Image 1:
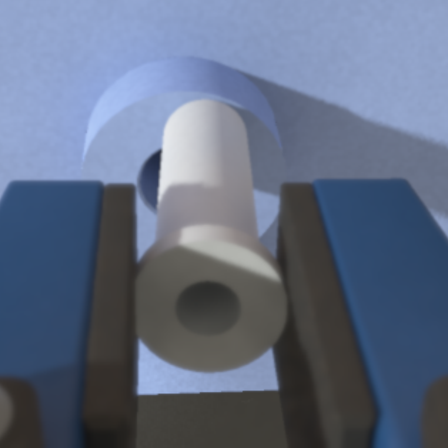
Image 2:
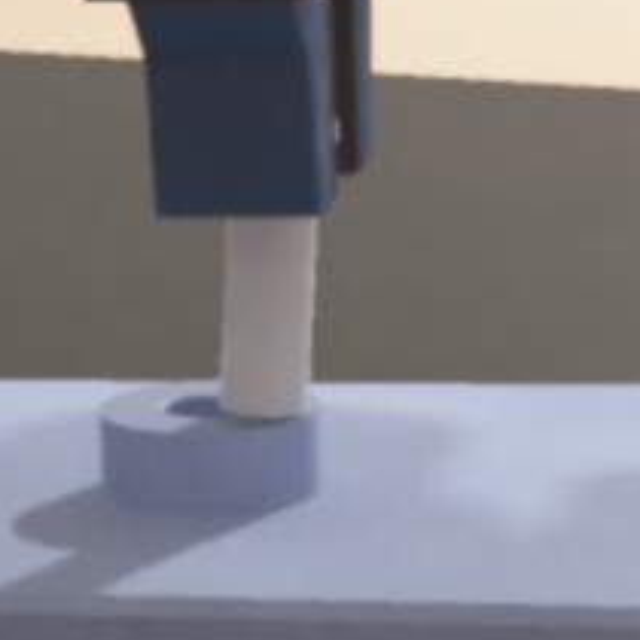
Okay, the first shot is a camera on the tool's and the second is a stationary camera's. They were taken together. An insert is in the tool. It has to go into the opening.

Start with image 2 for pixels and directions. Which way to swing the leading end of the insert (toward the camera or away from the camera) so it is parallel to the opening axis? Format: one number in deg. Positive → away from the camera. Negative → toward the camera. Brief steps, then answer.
Leading end at (263, 407)
10 mm back along its center line: (268, 302)
If it were straight, that would be at (259, 302)
The difference has a component of 0.6 px away from the camera
At about 2.34 px/mm, that's 0.6 / 2.34 = 0.3 mm
Its back end leans asin(0.3 / 10) = 2° that way, so its leading end points toward the camera
Answer: 2
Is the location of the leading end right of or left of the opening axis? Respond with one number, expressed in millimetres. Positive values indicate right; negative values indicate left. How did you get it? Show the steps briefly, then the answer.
Leading end at (263, 407), opening at (209, 405)
Gap along the axis ≈ 0.5 mm
Pushed straight in, it lands at (263, 412)
Its miss has a component of 53.7 px right
Scale that way ≈ 10.77 px/mm
Offset = 53.7 / 10.77 = 5.0 mm
Answer: 5.0
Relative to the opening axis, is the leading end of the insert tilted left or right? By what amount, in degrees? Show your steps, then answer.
Leading end at (263, 407)
10 mm back along its center line: (268, 302)
If it were straight, that would be at (259, 302)
The difference has a component of 8.9 px right
At about 10.88 px/mm, that's 8.9 / 10.88 = 0.8 mm
Its back end leans asin(0.8 / 10) = 5° that way, so its leading end points left
Answer: Left, 5 deg
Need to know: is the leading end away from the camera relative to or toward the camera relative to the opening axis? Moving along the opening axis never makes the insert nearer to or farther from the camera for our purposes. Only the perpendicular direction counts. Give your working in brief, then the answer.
Image 2: leading end at (263, 407), opening at (209, 405)
Image 1: leading end at (205, 137), opening at (183, 183)
Let g be the gap along the axis, d the offset away from image 2's camera, and s the offset to the right in image 2
s ≈ 5.0 mm
In image 2 it looks -0.3 mm out along the axis: 0.97 g + 0.24 d = -0.3
In image 1 it looks 2.3 mm across the axis (right is positive): -0.99 d - 0.16 s = 2.3
Solving: g = 0.5 mm, d = -3.1 mm
Answer: Toward
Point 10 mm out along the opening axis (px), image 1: (186, 243)
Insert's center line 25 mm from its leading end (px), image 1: (207, 288)
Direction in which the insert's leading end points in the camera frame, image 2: [-0.02, 0.99, 0.17]
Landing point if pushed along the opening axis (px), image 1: (204, 135)
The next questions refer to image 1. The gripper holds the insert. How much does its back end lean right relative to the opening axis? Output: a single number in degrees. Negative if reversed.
-2
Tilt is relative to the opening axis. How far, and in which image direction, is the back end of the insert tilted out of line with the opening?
2° to the left
